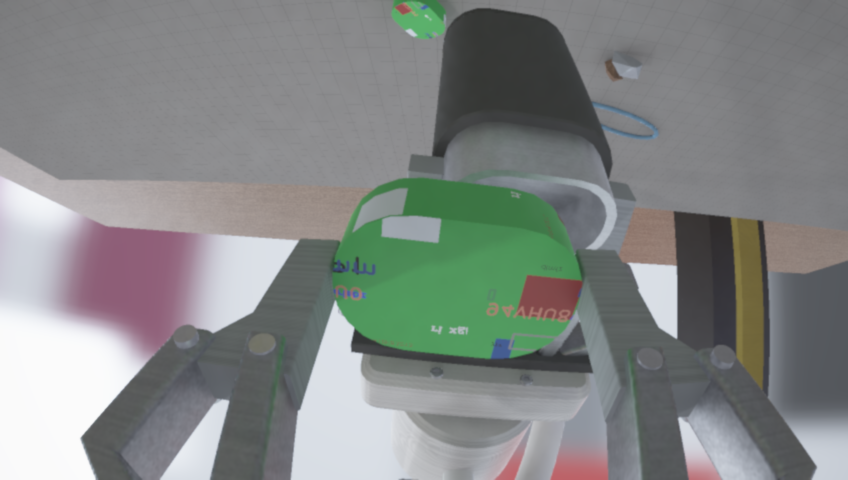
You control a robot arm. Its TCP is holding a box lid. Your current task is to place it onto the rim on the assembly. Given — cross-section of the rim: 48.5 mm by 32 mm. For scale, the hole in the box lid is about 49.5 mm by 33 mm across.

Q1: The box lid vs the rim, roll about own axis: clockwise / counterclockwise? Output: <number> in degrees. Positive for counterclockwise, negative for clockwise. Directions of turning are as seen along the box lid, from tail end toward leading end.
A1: 0.6
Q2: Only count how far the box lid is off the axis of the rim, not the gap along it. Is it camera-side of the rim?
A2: Yes.
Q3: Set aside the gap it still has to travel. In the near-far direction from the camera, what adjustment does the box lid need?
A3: Move it farther from the camera.
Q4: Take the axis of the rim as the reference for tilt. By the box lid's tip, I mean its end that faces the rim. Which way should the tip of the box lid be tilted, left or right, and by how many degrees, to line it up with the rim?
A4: Right, 2.4 degrees
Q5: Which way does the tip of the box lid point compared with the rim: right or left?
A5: Left
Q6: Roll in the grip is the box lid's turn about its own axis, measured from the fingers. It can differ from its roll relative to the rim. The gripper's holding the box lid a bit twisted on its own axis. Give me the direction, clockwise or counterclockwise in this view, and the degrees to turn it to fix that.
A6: Counterclockwise, 5.2°
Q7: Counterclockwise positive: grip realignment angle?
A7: +5.2°
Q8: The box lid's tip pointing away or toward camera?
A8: away
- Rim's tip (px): [529, 220]
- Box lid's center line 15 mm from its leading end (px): [457, 290]
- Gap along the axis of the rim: 15 mm
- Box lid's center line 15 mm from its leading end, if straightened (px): [455, 302]
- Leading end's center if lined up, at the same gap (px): [534, 264]
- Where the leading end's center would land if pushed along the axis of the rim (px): [459, 206]
